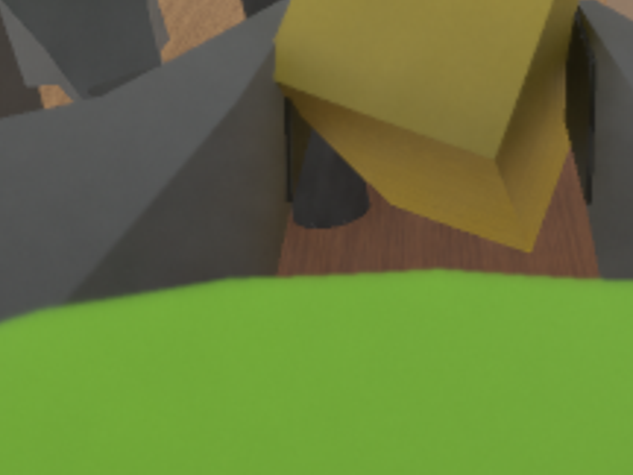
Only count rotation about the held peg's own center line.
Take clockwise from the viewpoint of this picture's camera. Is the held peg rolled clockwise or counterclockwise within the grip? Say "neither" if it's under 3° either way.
clockwise
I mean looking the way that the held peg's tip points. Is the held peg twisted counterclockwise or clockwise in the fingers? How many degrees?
20° clockwise
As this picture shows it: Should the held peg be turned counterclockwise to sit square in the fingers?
yes
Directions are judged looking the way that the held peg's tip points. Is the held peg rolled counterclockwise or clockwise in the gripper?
clockwise
